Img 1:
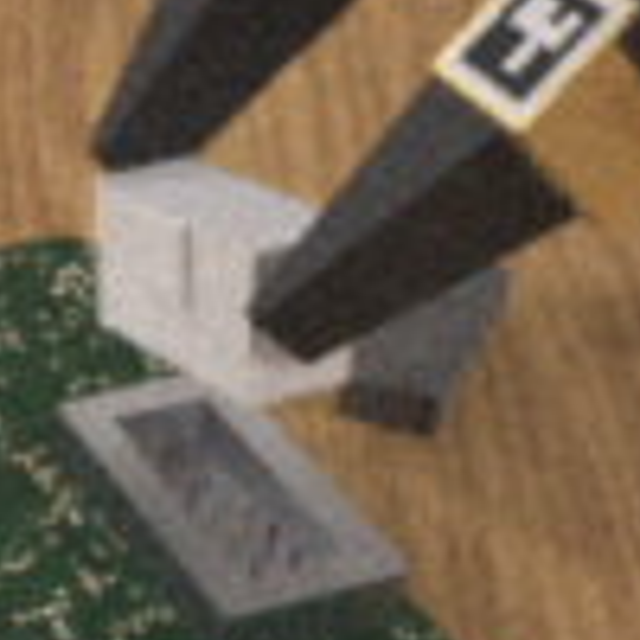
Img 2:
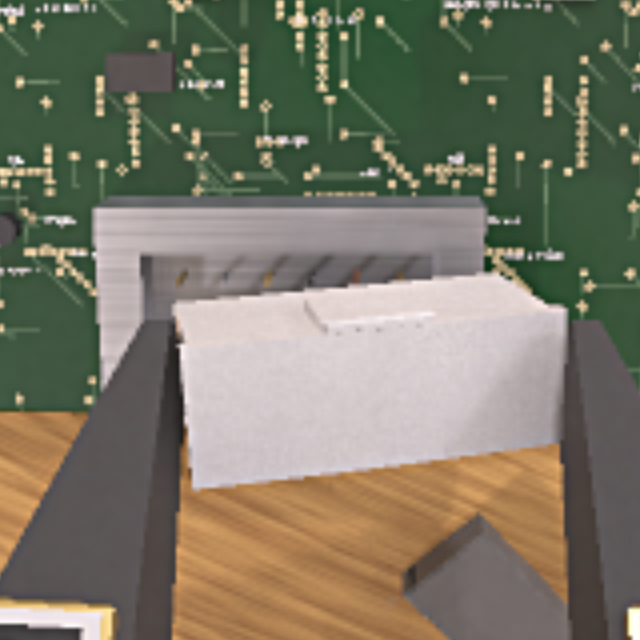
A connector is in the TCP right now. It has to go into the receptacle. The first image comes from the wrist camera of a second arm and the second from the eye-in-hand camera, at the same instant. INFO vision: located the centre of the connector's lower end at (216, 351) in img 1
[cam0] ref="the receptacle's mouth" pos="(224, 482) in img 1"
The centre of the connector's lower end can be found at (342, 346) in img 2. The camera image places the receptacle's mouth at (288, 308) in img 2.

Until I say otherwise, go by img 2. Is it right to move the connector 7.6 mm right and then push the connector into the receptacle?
No. That move goes the wrong way. Tilt the connector's back end 13.4 degrees left, pivoting on its leading end. Roll it 2.4 degrees clockwise, as seen from its back end. Move the connector 7.6 mm left. Then guide it straight in.
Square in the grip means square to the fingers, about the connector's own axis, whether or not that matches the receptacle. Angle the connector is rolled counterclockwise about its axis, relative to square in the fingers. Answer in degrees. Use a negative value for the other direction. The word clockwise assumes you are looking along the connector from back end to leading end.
2.5
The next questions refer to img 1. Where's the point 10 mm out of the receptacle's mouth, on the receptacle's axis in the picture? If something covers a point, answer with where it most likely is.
(234, 423)
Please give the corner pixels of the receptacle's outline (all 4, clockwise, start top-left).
(113, 418), (205, 395), (346, 553), (246, 579)
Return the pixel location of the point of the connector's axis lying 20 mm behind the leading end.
(218, 204)
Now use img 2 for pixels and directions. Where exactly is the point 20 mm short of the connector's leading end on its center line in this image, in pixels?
(382, 398)
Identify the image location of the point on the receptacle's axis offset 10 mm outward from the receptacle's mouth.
(282, 328)
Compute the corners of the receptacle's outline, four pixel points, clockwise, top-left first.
(140, 253), (437, 253), (436, 363), (144, 361)
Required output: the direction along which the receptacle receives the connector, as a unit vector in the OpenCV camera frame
[-0.01, -0.23, 0.97]
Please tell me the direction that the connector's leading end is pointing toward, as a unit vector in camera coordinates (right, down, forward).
[-0.24, -0.21, 0.95]
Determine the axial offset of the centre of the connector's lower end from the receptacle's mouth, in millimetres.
16.7 mm
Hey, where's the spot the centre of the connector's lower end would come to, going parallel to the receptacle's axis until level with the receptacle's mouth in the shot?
(345, 310)
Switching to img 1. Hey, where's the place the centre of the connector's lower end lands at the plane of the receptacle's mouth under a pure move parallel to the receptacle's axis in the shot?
(200, 452)
